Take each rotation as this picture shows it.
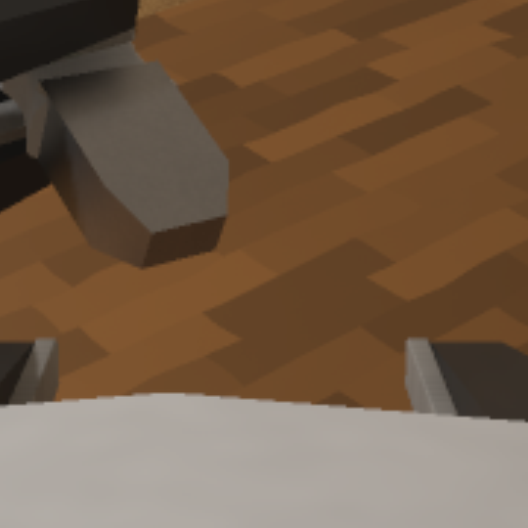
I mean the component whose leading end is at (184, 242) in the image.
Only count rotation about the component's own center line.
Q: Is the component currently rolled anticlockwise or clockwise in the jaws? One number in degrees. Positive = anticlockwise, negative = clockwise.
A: -8
